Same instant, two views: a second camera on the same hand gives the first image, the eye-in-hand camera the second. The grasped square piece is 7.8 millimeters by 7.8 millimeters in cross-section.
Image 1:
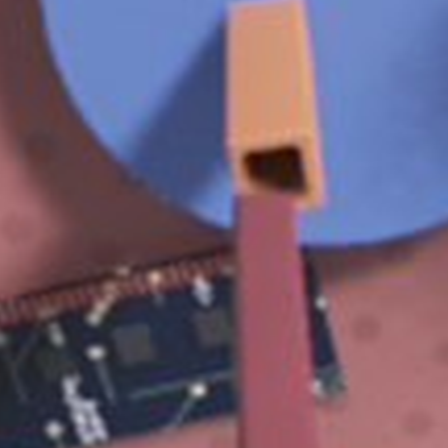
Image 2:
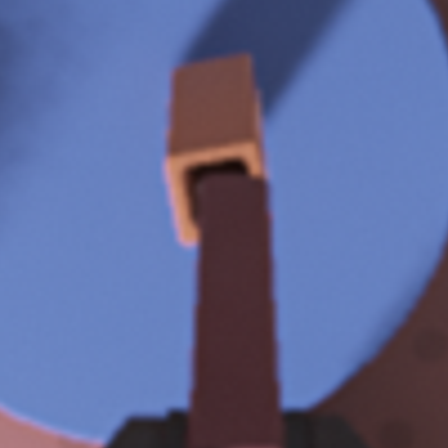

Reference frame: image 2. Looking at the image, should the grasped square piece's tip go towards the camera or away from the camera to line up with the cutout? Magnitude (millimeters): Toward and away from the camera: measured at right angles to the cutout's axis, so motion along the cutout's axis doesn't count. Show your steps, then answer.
Image 2: tip at x=235, y=209, cutout at x=219, y=193
Image 1: tip at x=262, y=221, cutout at x=274, y=175
Let g be the gap along the axis, d the offset away from image 2's camera, and s the offset to the right in image 2
s ≈ 1.7 mm
In image 2 it looks 1.8 mm out along the axis: 0.27 g + 0.96 d - 0.01 s = 1.8
In image 1 it looks 5.6 mm out along the axis: 0.44 g - 0.9 d - 0.02 s = 5.6
Solving: g = 10.6 mm, d = -1.1 mm
Answer: away, 1.1 mm

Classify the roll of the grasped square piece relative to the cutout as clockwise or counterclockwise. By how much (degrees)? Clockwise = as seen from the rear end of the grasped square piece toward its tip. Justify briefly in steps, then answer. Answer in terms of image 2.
Across its tip, its midline runs from x=200, y=209 to x=270, y=208
Matched to the cutout, that would run from x=200, y=215 to x=269, y=203
So it's rolled about 10° clockwise
Answer: clockwise, 10 deg

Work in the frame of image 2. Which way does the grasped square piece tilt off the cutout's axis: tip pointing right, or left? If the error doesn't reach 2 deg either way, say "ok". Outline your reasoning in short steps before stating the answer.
Tip at x=235, y=209
50 mm back along its center line: x=235, y=380
If it were straight, that would be at x=242, y=364
The difference has a component of 7.7 px left
At about 11.29 px/mm, that's 7.7 / 11.29 = 0.7 mm
Its rear end leans asin(0.7 / 50) = 1° that way, so its tip points right
Answer: ok
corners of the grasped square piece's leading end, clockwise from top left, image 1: x=231, y=192, x=294, y=192, x=293, y=249, x=231, y=249
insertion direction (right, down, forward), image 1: [0.01, -0.53, 0.85]
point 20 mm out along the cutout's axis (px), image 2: x=220, y=243
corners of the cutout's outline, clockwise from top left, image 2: x=178, y=165, x=247, y=153, x=259, y=219, x=191, y=232
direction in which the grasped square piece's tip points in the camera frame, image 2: [0.00, -0.43, 0.90]
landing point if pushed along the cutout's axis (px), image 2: x=233, y=183
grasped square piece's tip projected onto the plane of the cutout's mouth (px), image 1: x=261, y=182

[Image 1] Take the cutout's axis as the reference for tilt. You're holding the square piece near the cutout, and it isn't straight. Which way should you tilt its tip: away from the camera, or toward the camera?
toward

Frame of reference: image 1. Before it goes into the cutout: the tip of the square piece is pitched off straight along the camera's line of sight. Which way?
Away from the lens
